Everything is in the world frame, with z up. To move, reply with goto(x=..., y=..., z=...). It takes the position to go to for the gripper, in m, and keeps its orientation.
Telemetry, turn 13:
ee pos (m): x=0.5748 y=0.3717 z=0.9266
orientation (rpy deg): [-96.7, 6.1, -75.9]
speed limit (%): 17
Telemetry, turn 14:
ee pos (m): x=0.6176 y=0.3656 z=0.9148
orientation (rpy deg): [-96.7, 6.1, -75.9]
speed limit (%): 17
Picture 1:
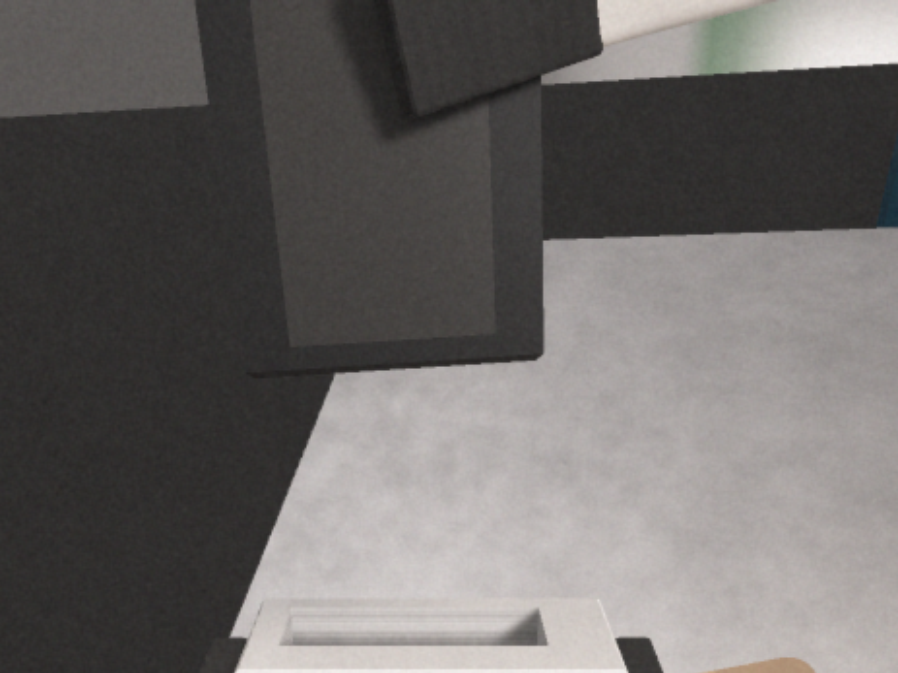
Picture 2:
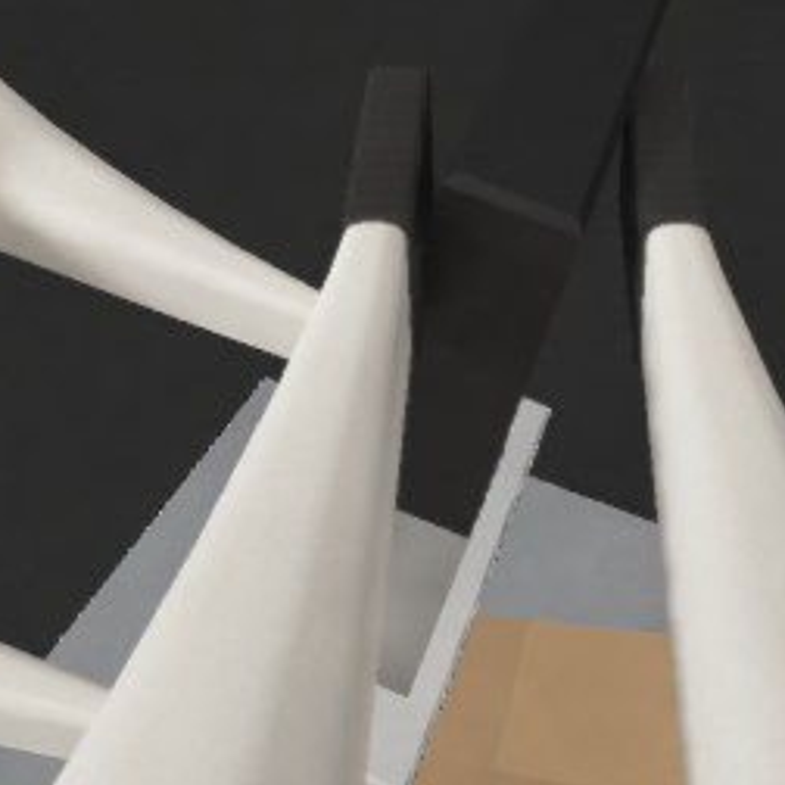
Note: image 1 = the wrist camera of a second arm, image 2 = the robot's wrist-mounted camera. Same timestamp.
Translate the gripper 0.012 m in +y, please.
goto(x=0.6176, y=0.3776, z=0.9148)
